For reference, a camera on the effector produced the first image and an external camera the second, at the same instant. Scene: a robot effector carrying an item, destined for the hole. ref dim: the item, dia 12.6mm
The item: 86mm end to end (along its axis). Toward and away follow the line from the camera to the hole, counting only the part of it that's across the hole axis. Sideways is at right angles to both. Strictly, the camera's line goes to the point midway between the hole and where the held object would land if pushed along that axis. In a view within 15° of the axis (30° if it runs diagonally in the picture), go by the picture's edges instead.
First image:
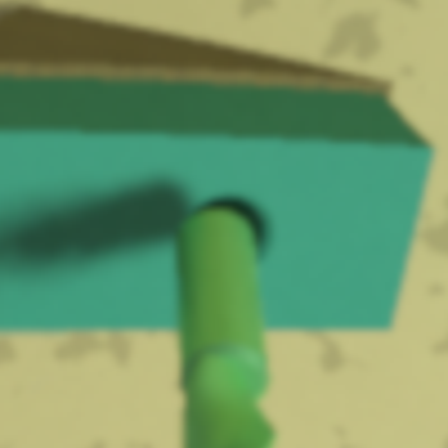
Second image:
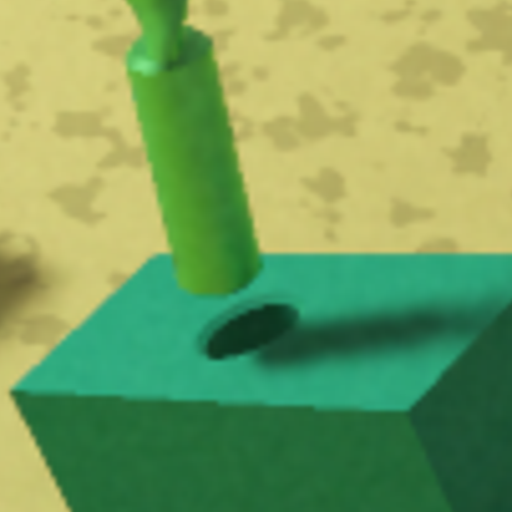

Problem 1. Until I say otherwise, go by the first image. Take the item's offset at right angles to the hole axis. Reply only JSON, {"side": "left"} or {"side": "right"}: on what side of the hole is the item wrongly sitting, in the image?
{"side": "left"}
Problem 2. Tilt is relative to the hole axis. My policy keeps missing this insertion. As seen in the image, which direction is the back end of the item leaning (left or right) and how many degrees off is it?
Left, 12 degrees
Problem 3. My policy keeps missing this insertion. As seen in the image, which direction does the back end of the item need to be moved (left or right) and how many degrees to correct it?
Right, 12 degrees
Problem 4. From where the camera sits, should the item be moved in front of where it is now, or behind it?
behind
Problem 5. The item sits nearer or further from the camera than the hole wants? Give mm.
Nearer, 8 mm.
